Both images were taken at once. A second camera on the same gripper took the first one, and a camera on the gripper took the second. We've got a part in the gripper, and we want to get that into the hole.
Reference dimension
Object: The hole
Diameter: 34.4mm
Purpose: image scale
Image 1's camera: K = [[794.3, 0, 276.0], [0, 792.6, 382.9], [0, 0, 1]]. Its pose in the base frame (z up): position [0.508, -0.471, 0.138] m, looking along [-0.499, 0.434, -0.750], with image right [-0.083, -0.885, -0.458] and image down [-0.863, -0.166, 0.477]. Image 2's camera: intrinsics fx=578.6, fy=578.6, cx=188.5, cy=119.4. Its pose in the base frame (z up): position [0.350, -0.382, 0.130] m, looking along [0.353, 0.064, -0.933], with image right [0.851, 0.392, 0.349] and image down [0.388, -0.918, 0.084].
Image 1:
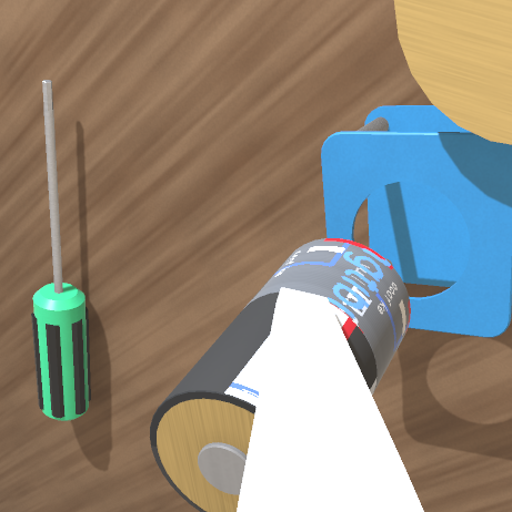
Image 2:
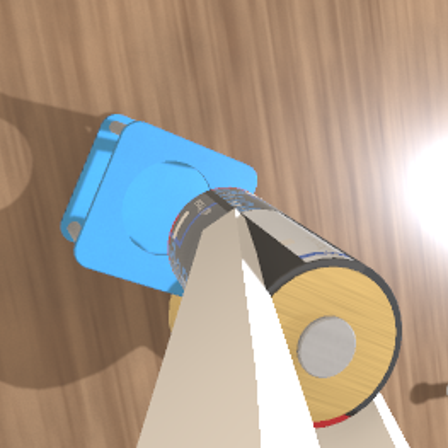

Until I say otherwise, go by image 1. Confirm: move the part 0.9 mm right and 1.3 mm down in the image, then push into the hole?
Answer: No. Tilt the part's tail end 4 degrees left and 5 degrees up in the image, pivoting on its leading end. Then make that move, and push it straight in.
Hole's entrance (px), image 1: (408,242)
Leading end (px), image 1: (342,301)
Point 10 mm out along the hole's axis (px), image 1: (396,255)
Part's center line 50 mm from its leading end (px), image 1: (254,429)
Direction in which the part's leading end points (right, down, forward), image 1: [0.40, -0.56, 0.73]
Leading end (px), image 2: (223,243)
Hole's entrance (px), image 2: (168,208)
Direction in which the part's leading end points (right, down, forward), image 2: [-0.25, -0.10, 0.96]
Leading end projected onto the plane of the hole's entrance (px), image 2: (173,208)
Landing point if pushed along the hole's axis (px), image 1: (406,237)
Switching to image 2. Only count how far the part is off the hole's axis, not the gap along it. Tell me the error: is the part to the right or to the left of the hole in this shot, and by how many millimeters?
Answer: To the right, 1.6 millimeters
